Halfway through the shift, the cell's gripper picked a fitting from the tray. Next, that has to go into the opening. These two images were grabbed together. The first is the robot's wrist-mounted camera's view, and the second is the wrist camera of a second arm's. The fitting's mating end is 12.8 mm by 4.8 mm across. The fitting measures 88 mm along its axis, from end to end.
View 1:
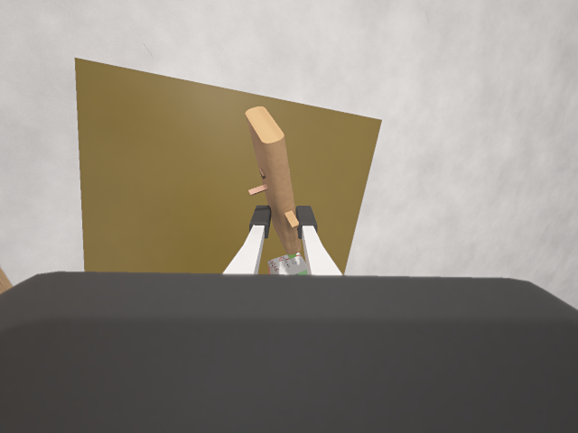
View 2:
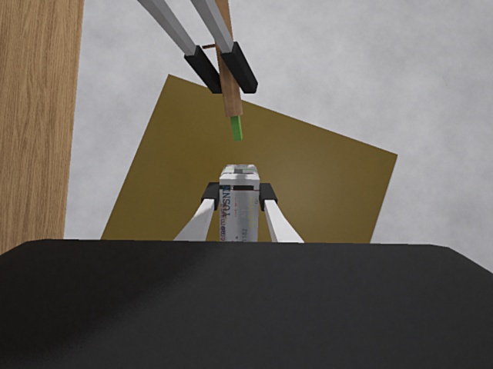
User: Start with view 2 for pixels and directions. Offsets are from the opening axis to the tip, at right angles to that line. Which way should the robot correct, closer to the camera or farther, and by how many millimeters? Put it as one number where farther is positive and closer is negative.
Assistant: -12.8 mm
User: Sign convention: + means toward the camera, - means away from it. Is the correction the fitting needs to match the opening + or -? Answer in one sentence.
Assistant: The correction is +.
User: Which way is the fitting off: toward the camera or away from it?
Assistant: Away from the camera, 12.8 mm.
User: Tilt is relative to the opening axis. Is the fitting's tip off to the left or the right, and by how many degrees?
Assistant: The right, 9°
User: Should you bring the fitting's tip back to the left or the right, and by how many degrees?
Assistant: The left, 9°
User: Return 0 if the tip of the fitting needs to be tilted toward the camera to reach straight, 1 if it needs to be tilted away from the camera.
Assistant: 0
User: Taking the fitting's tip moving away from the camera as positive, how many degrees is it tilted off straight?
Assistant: 2°
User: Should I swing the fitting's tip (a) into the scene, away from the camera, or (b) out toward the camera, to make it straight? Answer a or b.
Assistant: b
